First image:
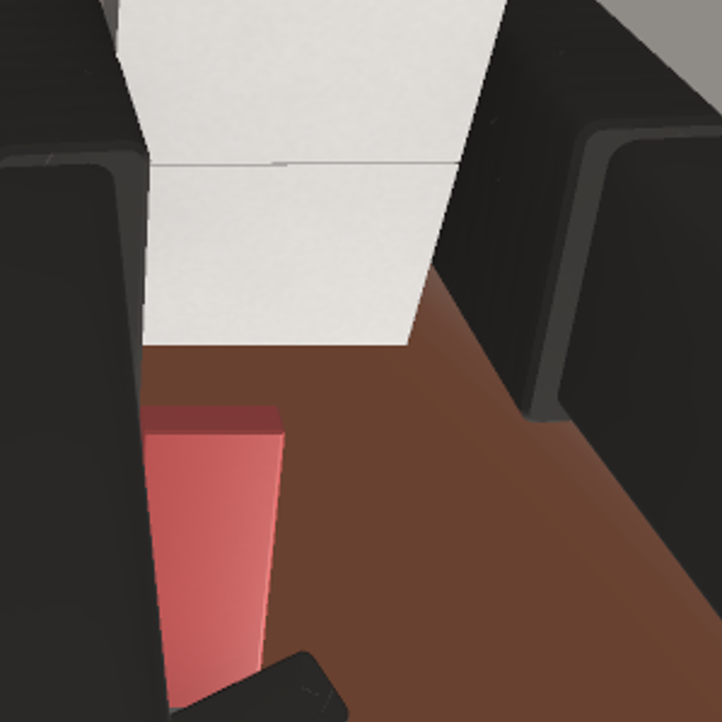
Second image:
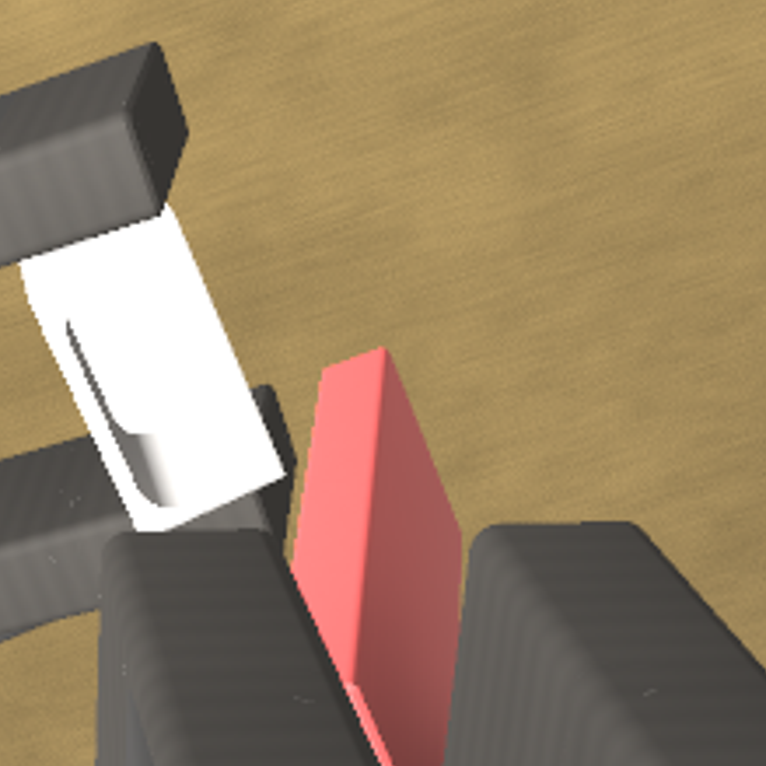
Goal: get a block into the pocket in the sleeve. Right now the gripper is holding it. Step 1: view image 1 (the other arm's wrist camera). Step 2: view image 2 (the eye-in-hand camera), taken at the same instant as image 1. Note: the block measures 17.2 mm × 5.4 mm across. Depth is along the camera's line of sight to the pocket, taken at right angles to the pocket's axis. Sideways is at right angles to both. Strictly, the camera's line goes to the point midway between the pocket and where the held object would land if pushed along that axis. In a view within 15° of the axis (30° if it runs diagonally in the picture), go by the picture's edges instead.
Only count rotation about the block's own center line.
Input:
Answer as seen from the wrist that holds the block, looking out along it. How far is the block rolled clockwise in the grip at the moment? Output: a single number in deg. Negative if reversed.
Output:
-27

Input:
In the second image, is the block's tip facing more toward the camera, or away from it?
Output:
Away
